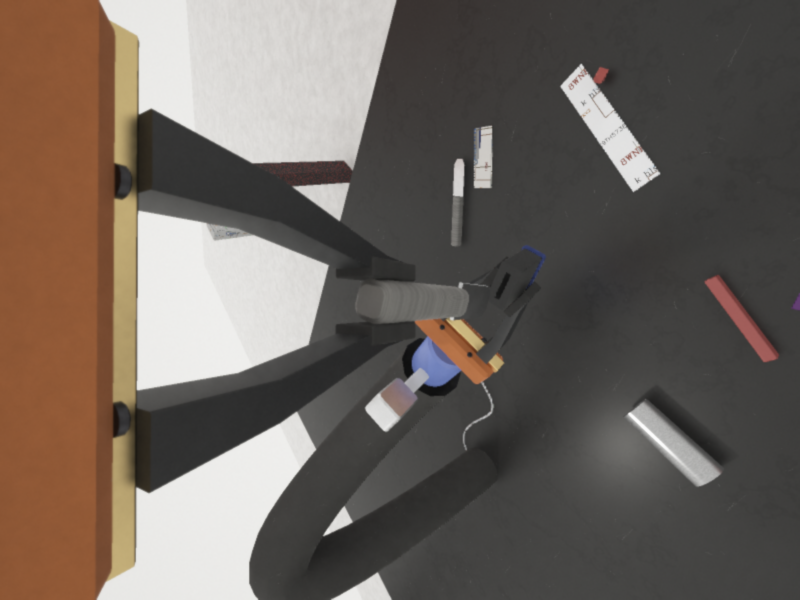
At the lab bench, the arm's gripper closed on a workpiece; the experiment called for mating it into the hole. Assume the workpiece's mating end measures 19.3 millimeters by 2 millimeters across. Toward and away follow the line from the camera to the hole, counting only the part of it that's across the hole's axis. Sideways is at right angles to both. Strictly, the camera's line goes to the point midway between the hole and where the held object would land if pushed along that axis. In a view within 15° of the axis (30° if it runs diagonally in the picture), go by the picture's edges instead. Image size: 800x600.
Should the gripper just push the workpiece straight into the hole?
Not yet. Swing the workpiece's rear end 10° down in the image and 23° away from the camera, pivoting on its tip. Twist it 16° clockwise, as seen from its rear end. Move the workpiece 2.3 mm up in the image and 2.6 mm towards the camera. Then slide it straight in.
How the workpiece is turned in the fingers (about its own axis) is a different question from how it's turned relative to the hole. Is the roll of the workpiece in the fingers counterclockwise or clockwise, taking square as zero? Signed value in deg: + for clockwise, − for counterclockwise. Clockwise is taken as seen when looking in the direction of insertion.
16
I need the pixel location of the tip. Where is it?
[487, 301]
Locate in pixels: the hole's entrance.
[502, 286]
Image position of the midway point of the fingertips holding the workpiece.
[398, 301]
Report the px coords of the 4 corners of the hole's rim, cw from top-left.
[506, 272], [510, 274], [498, 300], [494, 297]
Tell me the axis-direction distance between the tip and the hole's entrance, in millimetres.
18.9 mm
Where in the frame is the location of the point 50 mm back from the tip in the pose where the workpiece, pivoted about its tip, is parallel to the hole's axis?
[440, 335]
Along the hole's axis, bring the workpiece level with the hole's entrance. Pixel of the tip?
[501, 291]
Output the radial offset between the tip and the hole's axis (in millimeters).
3.5 mm
